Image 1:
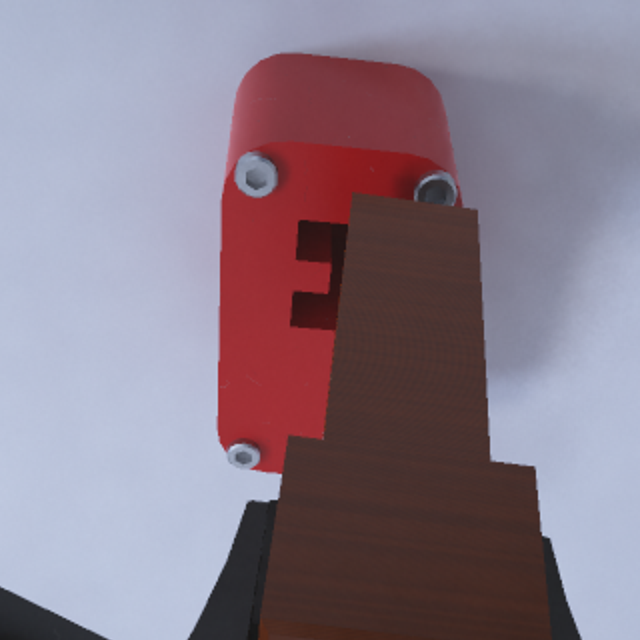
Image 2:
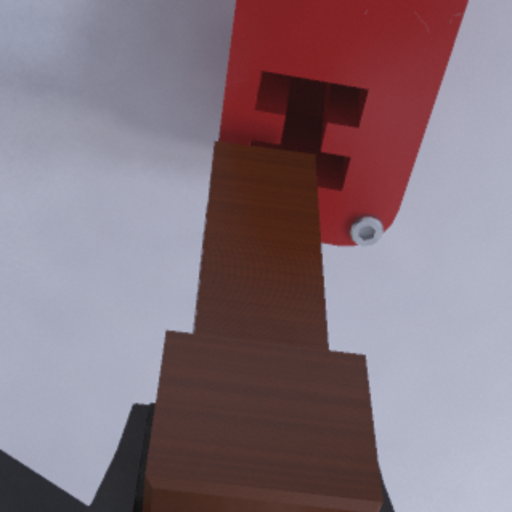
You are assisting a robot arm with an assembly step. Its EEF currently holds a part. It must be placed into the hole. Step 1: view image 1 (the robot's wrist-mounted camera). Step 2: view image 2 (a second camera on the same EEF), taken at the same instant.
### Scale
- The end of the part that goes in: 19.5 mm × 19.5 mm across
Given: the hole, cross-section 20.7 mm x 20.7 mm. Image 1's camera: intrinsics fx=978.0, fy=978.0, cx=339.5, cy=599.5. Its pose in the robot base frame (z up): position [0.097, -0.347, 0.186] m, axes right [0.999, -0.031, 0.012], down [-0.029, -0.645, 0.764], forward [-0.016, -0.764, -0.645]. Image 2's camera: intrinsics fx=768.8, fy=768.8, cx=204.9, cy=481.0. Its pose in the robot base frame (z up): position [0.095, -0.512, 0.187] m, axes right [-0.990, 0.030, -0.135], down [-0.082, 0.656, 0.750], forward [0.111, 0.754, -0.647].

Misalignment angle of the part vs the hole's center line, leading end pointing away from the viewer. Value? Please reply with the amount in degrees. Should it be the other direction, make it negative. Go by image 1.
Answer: 1
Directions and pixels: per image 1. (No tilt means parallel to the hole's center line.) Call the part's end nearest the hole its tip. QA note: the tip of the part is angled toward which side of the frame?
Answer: Right
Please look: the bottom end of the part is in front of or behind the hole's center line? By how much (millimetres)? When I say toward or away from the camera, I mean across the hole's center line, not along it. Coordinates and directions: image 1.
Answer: in front, 8.3 mm
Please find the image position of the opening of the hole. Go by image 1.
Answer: x=353, y=281
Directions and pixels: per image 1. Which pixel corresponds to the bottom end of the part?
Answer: x=405, y=255
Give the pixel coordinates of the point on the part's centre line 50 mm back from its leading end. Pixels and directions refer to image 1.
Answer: x=396, y=461
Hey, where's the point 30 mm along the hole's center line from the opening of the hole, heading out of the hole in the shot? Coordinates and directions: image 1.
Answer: x=357, y=389
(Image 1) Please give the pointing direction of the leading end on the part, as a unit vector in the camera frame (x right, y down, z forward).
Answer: [0.07, -0.76, 0.65]
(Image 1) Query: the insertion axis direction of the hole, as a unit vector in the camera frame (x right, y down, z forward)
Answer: [-0.01, -0.76, 0.65]
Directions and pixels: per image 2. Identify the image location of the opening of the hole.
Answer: x=303, y=133
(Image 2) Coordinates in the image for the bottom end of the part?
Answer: x=256, y=192
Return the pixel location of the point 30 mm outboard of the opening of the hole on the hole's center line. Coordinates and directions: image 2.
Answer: x=294, y=213
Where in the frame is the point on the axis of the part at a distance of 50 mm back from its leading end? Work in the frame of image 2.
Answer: x=252, y=354
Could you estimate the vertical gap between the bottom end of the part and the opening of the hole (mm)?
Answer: 7.4 mm
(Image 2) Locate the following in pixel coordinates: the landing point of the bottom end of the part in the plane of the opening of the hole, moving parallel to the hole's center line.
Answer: x=260, y=174
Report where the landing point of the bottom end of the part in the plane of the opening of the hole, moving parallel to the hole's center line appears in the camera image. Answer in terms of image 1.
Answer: x=402, y=232
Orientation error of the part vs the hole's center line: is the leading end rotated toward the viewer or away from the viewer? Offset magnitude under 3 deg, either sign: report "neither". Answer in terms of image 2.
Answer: neither
